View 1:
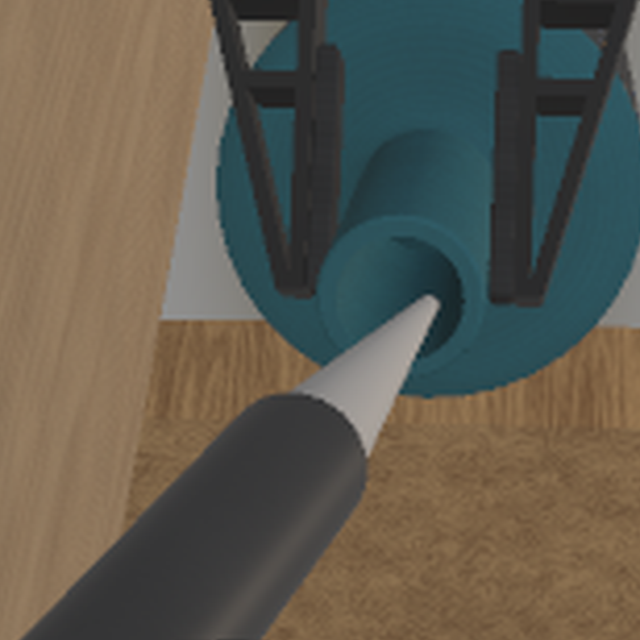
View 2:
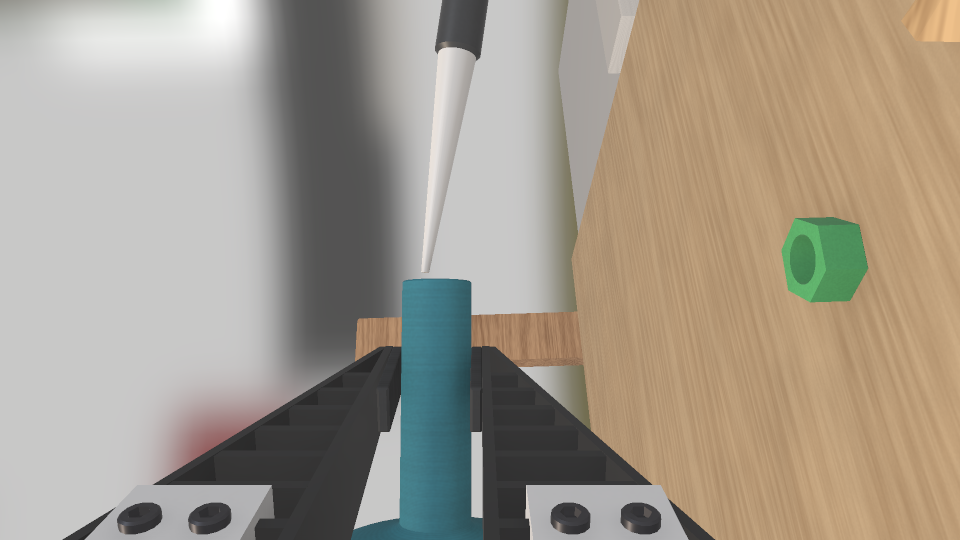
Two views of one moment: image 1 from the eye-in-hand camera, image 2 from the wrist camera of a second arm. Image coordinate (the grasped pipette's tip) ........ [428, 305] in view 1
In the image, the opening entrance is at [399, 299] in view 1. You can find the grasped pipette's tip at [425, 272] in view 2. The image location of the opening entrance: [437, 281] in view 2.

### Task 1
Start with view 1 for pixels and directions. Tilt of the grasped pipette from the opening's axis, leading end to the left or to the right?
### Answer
right
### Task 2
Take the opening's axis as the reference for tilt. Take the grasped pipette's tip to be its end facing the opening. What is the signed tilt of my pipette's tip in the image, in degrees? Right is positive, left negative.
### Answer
8°
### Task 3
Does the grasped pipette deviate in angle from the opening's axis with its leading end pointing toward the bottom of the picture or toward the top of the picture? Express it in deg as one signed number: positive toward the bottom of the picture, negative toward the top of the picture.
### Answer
-1
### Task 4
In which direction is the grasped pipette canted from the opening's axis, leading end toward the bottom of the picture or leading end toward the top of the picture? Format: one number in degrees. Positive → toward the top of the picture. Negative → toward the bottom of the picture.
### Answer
1
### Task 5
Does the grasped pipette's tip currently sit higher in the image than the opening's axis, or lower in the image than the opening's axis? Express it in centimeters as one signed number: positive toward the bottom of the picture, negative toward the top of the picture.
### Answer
0.00
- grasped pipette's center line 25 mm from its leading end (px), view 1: [375, 368]
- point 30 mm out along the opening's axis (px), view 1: [379, 373]
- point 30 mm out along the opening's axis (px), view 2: [437, 158]
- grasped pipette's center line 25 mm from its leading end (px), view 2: [440, 171]
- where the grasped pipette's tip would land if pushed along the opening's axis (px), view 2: [425, 281]
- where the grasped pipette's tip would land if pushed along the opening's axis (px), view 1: [429, 300]
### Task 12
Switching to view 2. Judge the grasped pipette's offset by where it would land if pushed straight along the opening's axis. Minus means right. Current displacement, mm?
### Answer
2.9 mm
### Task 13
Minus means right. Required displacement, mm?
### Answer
-2.9 mm
